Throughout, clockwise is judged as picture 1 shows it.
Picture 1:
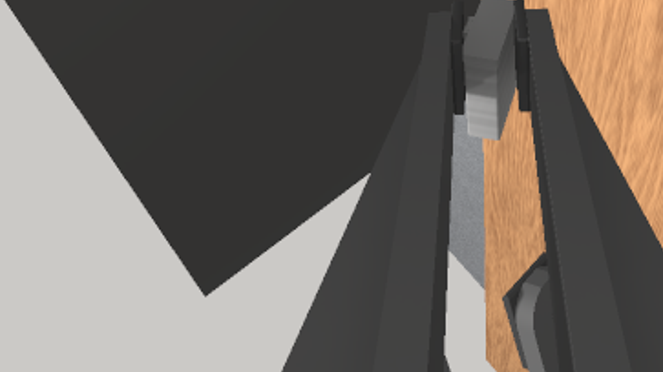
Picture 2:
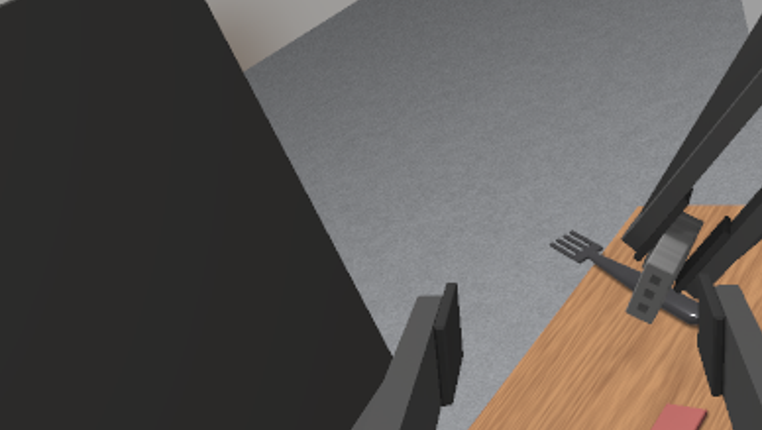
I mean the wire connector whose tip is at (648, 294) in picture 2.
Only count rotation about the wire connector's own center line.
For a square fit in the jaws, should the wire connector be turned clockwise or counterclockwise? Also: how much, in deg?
Counterclockwise, 16°

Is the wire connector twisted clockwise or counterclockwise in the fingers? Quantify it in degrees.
Clockwise, 16°

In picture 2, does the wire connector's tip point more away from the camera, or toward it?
Toward
